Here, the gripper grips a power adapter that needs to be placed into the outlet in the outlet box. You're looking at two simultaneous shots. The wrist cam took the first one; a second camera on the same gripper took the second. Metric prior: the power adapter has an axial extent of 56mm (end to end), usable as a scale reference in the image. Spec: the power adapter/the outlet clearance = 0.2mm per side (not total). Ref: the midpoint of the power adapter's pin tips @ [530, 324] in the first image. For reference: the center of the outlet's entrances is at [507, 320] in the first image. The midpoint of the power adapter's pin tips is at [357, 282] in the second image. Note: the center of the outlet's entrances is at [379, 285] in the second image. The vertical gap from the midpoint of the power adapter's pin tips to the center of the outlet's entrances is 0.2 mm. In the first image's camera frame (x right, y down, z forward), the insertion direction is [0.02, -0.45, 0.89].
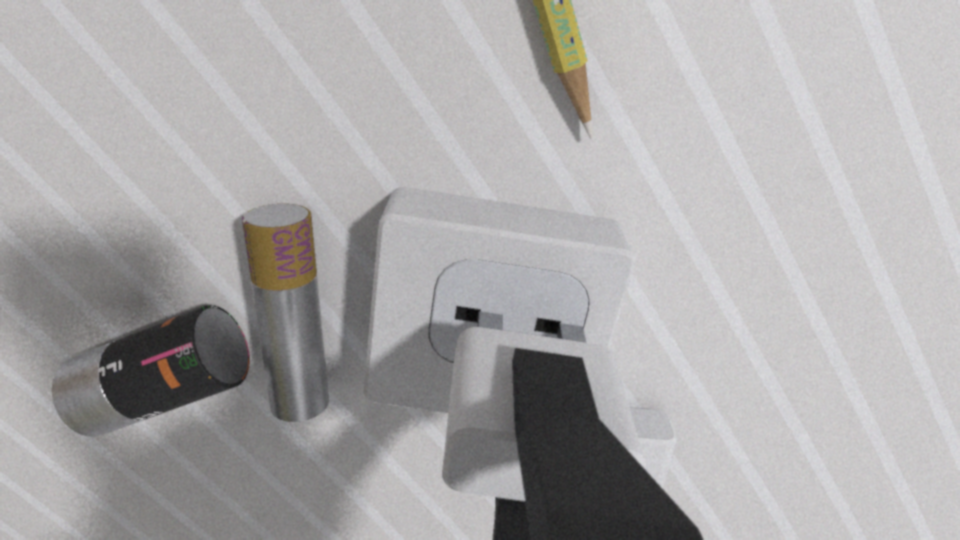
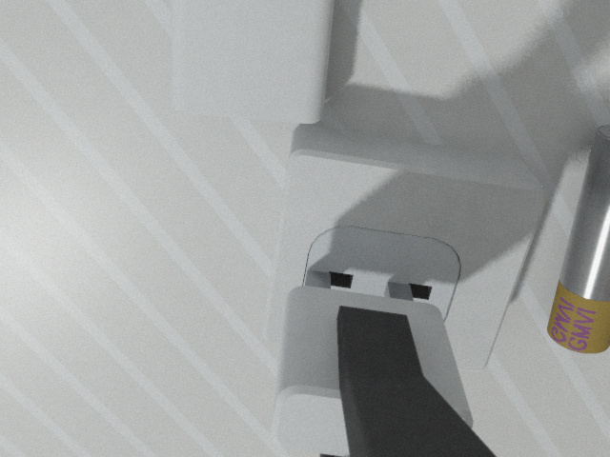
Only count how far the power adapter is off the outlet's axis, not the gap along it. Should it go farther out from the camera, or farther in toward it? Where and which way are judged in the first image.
Farther in toward the camera, 1.5 mm.
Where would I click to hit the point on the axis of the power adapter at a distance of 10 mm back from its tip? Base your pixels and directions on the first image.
[531, 344]
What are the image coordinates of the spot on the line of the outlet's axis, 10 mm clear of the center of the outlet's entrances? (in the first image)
[508, 340]
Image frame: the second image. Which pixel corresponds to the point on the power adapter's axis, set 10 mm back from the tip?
[359, 302]
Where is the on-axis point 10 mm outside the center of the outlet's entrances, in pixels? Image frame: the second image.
[382, 306]
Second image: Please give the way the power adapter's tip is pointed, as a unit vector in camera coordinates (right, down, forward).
[0.02, -0.45, 0.89]
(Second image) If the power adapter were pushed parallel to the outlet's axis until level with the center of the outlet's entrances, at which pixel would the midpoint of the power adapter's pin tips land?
[357, 282]
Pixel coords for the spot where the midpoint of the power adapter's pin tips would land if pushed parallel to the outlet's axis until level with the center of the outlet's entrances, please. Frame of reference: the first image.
[529, 323]
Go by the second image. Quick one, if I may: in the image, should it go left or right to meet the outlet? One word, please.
right
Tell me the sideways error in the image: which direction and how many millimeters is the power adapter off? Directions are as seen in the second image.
Left, 5.9 mm
